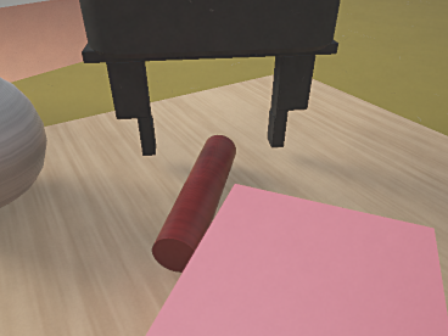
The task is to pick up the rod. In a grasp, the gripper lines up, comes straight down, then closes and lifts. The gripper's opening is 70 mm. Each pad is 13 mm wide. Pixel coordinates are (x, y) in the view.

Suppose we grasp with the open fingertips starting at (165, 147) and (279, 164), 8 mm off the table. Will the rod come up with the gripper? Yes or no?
Yes
